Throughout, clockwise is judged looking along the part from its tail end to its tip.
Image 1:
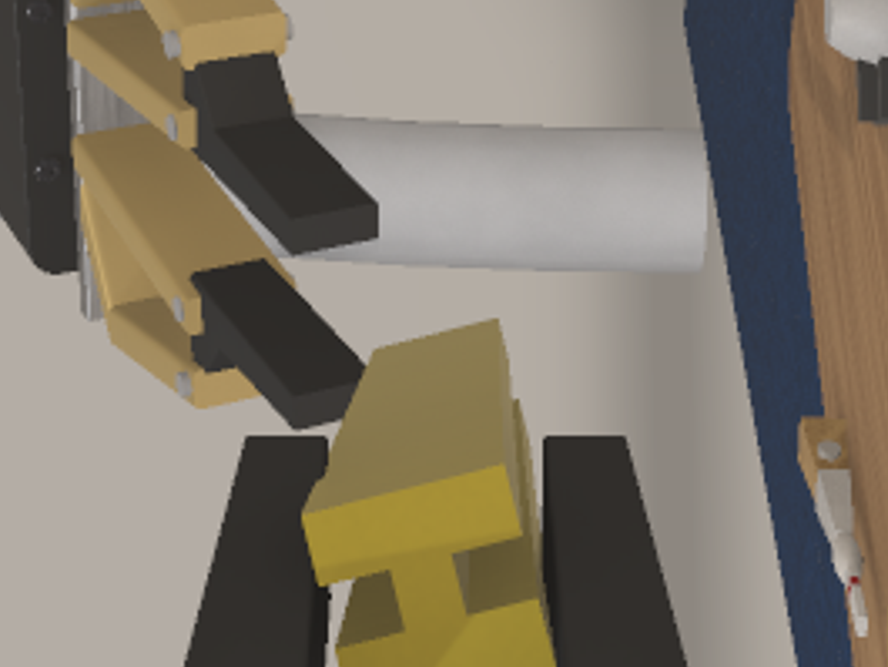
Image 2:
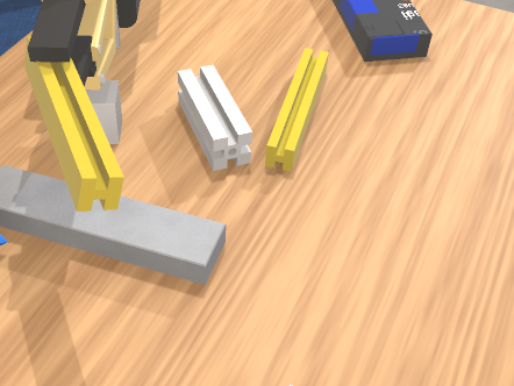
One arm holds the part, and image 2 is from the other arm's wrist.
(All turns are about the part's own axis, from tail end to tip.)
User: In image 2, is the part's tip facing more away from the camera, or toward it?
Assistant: Toward
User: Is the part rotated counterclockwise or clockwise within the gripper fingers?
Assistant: Counterclockwise
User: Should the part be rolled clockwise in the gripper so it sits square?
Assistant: Yes
